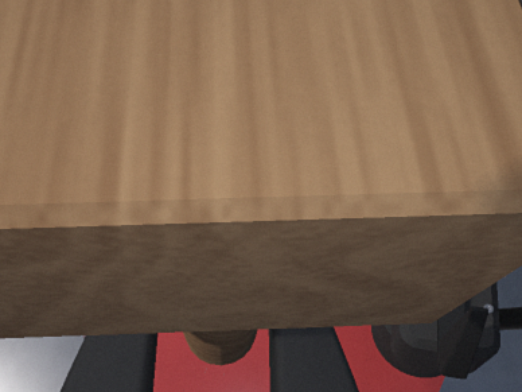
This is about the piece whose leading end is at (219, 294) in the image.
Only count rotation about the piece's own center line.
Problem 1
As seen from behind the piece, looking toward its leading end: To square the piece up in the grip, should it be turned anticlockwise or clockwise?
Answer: clockwise
